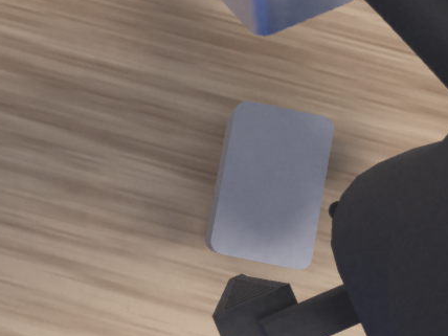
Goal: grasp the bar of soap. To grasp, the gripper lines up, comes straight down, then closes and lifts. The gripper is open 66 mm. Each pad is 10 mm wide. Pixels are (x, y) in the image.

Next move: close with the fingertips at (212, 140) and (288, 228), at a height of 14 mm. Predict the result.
A finger hits the bar of soap on the way in.
